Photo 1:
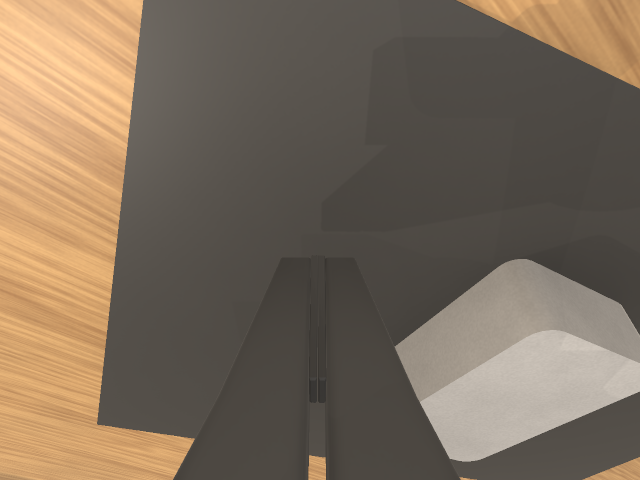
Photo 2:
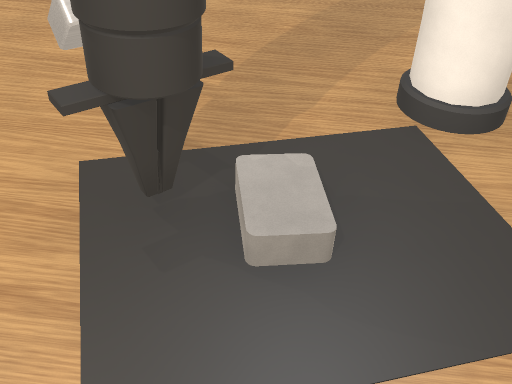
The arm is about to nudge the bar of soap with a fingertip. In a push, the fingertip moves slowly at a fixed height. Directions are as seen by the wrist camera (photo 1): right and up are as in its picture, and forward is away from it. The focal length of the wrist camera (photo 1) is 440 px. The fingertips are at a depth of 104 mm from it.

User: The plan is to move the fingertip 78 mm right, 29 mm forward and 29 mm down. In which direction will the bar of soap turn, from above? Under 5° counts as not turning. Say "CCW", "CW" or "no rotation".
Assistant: CW

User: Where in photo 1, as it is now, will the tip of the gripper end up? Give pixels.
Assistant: (576, 358)

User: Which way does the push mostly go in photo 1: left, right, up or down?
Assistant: right

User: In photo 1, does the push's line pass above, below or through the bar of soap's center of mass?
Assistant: Above it
